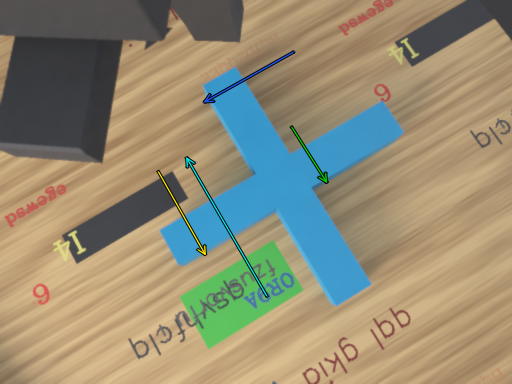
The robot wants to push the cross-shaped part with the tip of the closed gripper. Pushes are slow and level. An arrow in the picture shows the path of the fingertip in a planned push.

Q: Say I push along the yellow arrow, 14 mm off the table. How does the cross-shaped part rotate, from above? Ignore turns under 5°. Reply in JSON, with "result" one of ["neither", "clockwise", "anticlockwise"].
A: {"result": "anticlockwise"}
